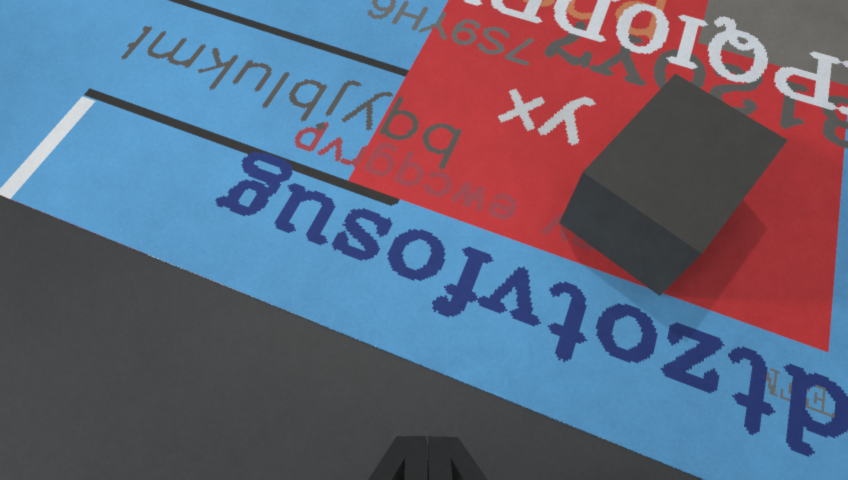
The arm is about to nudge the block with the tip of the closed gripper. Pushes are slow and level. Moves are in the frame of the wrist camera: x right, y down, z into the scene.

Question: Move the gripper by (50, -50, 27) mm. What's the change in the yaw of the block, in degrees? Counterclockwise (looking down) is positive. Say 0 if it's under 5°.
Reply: 0
